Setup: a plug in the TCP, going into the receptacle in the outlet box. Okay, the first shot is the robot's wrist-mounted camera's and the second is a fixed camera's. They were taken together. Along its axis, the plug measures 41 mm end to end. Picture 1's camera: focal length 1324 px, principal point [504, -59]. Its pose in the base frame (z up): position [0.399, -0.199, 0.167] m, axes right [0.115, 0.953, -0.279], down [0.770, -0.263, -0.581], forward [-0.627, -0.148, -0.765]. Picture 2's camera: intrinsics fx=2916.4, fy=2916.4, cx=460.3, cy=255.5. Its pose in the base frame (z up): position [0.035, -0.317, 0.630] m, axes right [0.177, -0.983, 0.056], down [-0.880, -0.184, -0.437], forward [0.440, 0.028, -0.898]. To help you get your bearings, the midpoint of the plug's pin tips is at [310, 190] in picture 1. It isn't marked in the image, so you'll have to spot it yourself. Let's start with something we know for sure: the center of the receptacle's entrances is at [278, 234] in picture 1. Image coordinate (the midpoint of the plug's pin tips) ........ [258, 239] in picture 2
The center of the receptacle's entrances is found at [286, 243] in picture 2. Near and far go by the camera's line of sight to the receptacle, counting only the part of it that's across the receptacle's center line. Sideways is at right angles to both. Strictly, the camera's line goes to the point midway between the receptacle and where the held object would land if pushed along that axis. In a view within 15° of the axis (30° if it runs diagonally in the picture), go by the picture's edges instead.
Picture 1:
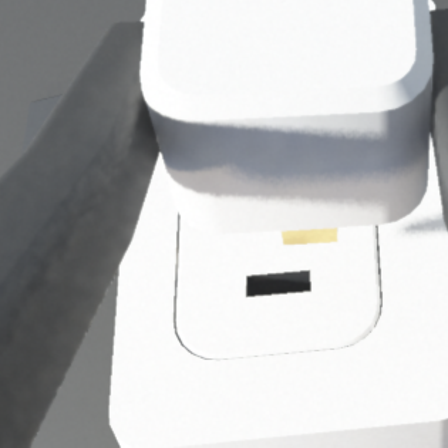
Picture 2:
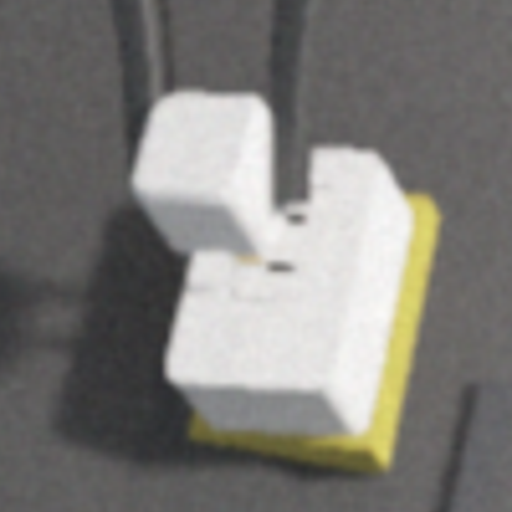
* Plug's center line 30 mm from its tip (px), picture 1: [295, 49]
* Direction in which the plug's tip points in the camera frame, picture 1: [-0.06, 0.62, 0.78]
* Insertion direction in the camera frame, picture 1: [-0.05, 0.63, 0.77]
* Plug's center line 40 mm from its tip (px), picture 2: [196, 147]
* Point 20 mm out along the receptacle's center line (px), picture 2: [258, 200]
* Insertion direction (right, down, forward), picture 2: [0.26, 0.47, 0.84]
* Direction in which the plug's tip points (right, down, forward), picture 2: [0.28, 0.49, 0.83]
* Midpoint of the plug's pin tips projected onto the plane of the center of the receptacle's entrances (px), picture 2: [266, 251]
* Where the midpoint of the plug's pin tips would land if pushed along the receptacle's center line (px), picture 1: [313, 214]

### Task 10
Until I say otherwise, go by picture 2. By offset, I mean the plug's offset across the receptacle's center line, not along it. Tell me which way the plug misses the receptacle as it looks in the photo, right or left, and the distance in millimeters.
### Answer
Left, 5 millimeters

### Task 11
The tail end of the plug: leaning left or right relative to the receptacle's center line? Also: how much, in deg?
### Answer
0°

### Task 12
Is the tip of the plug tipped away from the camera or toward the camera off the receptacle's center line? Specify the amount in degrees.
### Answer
Toward, 1°

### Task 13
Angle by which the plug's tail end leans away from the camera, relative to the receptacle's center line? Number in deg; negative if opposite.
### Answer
+1
